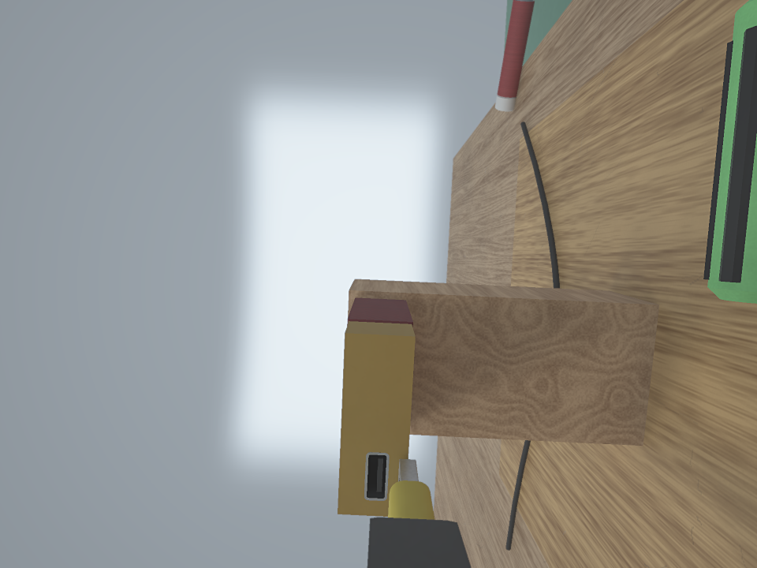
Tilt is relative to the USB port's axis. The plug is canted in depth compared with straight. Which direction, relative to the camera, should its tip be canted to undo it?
Away from the camera
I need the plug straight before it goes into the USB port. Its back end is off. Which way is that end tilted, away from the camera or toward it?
Away from the camera.
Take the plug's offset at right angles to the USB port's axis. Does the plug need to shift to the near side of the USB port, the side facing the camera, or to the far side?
near
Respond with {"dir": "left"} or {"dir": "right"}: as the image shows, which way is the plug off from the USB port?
{"dir": "right"}
